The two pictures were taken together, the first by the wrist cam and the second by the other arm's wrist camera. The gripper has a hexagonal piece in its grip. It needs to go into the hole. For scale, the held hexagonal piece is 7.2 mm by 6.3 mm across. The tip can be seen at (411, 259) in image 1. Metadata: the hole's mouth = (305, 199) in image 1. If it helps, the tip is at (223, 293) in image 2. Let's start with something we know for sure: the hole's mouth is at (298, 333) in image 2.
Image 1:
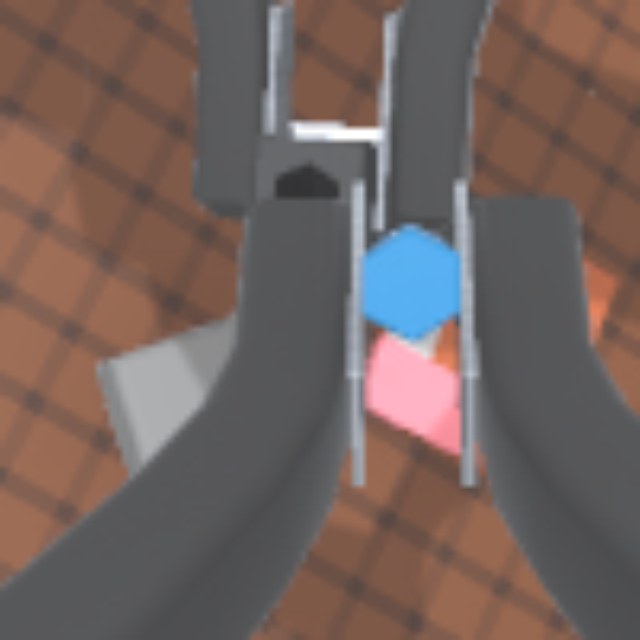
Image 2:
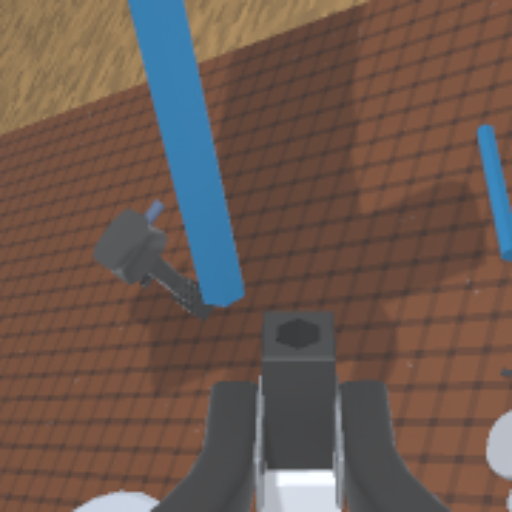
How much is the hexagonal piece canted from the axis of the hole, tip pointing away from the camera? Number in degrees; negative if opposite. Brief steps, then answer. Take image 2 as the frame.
Tip at (223, 293)
30 mm back along its center line: (181, 108)
If it were straight, that would be at (209, 103)
The difference has a component of 3.0 px towards the camera
At about 3.46 px/mm, that's 3.0 / 3.46 = 0.9 mm
Its rear end leans asin(0.9 / 30) = 2° that way, so its tip points away from the camera
So: +2
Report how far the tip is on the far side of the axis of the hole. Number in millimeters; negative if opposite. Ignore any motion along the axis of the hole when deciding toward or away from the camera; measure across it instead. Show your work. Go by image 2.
Tip at (223, 293), hole at (298, 333)
Gap along the axis ≈ 4.0 mm
Pushed straight in, it lands at (225, 314)
Its miss has a component of 21.5 px away from the camera
Scale that way ≈ 4.02 px/mm
Offset = 21.5 / 4.02 = 5.3 mm
So: +5.3
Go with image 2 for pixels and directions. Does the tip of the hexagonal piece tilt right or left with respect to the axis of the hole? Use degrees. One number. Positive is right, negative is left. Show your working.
Tip at (223, 293)
30 mm back along its center line: (181, 108)
If it were straight, that would be at (209, 103)
The difference has a component of 28.3 px left
At about 7.77 px/mm, that's 28.3 / 7.77 = 3.6 mm
Its rear end leans asin(3.6 / 30) = 7° that way, so its tip points right
So: +7
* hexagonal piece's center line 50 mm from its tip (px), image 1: (411, 276)
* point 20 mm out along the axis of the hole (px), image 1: (267, 204)
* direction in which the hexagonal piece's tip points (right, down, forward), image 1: [0.03, -0.02, 1.00]
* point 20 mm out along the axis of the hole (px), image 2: (297, 217)
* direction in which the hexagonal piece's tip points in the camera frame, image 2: [0.13, 0.69, 0.71]
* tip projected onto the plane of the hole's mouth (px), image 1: (416, 257)
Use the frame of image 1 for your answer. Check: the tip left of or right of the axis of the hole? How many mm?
right, 10.9 mm
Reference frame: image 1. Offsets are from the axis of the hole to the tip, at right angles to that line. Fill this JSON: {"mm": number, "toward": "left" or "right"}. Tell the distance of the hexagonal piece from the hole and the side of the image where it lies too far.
{"mm": 10.9, "toward": "right"}
